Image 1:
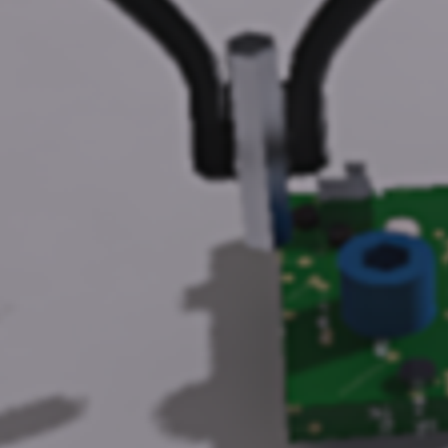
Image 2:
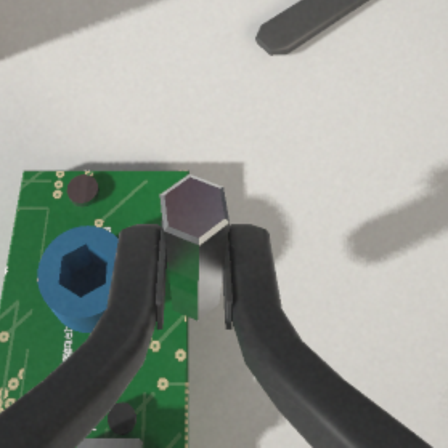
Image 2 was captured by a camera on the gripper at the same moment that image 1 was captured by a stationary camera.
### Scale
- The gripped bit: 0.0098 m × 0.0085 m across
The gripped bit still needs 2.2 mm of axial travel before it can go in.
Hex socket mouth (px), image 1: (385, 257)
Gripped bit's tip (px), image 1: (268, 238)
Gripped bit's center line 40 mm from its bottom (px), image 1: (251, 53)
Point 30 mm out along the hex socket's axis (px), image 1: (378, 121)
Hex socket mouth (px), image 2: (83, 270)
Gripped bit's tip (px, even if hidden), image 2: (194, 294)
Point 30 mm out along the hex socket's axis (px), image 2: (54, 211)
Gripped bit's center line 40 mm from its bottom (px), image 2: (194, 213)
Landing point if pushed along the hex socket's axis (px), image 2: (194, 297)
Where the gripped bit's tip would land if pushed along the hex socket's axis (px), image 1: (269, 248)
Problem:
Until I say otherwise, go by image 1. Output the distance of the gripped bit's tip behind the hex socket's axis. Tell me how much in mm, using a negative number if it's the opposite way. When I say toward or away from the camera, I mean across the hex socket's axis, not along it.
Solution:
+5
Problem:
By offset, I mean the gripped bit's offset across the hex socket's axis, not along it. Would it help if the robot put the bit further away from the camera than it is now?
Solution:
No
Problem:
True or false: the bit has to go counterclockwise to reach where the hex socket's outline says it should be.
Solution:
False.
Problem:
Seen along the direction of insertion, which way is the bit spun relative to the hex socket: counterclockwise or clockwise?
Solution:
It's spun counterclockwise.
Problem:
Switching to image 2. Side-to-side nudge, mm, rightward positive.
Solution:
-19 mm
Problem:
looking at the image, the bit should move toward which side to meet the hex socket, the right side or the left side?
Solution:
the left side
